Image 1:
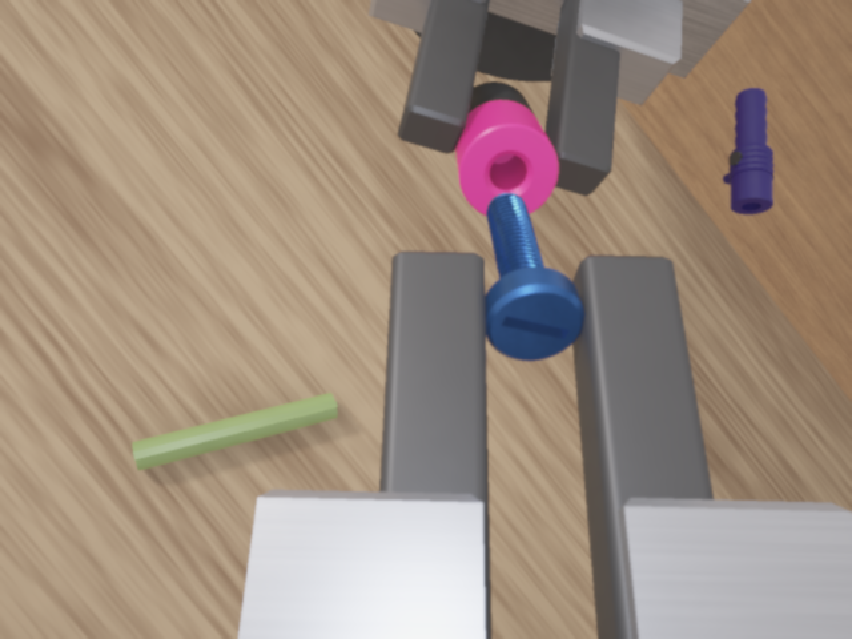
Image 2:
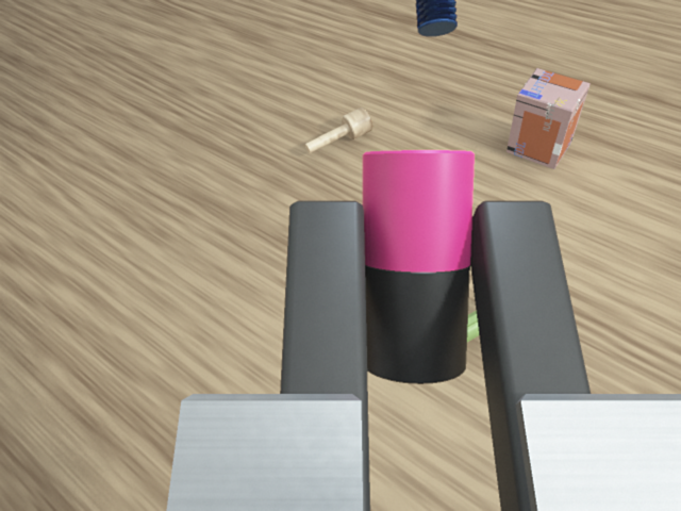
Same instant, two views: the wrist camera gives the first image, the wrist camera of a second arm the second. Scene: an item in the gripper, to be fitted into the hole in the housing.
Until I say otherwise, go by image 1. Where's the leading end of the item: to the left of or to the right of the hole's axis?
Left
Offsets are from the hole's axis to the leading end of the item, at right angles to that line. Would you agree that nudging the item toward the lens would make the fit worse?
Yes
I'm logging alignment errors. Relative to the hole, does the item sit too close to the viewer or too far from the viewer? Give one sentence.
It sits too close to the viewer.
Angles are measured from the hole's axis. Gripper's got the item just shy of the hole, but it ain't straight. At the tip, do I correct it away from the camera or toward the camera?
Away
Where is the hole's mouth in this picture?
(508, 174)
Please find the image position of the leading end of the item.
(506, 209)
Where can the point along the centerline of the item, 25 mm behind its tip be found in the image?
(533, 319)
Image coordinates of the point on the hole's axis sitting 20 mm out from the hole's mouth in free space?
(523, 221)
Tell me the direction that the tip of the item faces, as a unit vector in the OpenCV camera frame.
[-0.03, -0.63, 0.77]
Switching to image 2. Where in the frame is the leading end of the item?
(437, 29)
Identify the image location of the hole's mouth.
(417, 152)
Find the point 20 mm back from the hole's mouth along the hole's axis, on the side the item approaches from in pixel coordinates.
(421, 11)
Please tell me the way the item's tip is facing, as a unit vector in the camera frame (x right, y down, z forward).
[0.07, 1.00, 0.03]
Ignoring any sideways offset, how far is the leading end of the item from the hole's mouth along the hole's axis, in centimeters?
1.75 cm
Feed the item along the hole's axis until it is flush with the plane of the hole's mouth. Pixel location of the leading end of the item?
(434, 152)
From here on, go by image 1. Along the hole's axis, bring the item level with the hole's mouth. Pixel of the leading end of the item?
(495, 170)
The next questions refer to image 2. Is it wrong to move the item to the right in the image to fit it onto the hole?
Yes
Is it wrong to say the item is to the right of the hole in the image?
No
